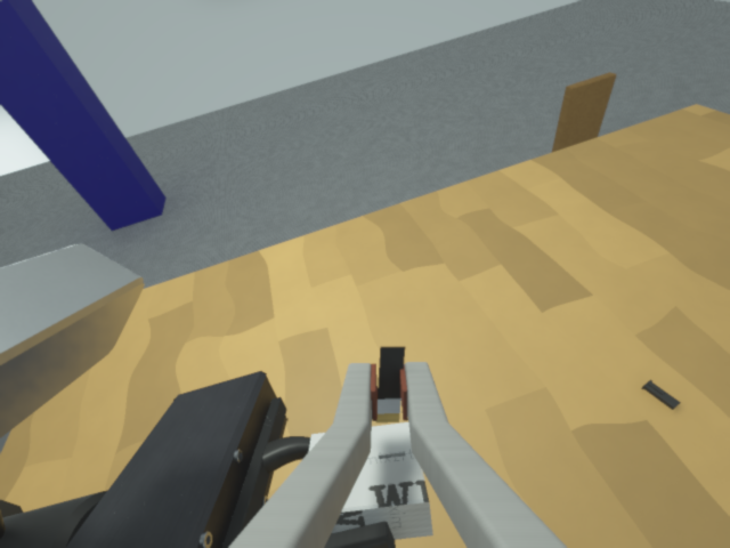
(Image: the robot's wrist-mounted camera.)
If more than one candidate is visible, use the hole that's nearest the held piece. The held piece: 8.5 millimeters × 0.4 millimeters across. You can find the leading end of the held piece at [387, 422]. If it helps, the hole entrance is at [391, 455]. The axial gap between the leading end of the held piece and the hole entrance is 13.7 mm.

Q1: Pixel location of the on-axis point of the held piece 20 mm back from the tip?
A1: [390, 374]

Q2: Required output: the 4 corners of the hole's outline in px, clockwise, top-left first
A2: [378, 454], [404, 451], [405, 455], [379, 458]

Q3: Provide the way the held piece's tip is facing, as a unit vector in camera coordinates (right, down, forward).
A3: [-0.03, 0.95, 0.30]

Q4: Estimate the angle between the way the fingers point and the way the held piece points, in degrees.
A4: 91

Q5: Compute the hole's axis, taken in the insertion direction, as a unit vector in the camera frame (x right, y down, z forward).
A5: [0.15, 0.94, 0.32]

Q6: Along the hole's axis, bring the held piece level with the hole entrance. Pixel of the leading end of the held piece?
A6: [392, 451]

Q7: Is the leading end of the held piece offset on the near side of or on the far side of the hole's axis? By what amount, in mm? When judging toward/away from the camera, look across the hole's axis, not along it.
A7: 1.5 mm to the far side

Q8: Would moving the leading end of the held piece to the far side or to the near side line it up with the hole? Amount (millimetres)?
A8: 1.5 mm to the near side

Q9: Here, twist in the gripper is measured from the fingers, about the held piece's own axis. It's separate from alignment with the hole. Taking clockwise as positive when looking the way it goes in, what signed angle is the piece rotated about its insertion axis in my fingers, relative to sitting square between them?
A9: -8°

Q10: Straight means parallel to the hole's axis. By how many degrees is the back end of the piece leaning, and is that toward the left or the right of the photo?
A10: 10°, toward the right.

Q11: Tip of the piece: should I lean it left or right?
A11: Right.
